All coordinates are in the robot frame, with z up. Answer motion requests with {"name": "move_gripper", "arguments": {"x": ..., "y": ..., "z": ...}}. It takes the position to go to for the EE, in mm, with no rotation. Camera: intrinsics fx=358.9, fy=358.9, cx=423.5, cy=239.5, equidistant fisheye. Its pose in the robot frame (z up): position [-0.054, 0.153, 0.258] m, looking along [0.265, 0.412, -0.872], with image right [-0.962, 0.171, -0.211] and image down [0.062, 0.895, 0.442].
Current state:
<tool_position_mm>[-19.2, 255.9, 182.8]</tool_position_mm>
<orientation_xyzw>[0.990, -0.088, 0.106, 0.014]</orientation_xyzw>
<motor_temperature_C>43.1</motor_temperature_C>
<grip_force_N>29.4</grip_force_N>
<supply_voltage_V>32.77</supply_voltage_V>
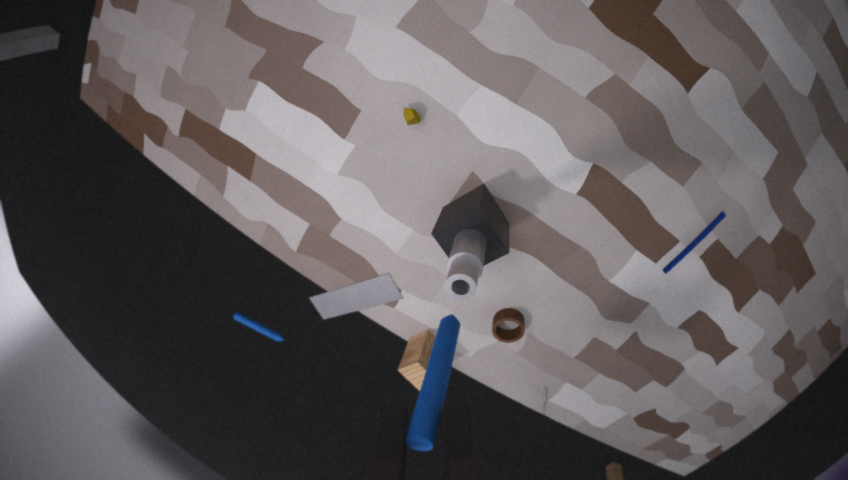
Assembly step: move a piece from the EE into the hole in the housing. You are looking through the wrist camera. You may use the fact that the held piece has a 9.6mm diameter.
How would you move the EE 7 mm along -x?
{"name": "move_gripper", "arguments": {"x": -26.2, "y": 255.9, "z": 182.8}}
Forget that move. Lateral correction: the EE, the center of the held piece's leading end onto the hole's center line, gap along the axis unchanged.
{"name": "move_gripper", "arguments": {"x": -20.0, "y": 256.0, "z": 182.8}}
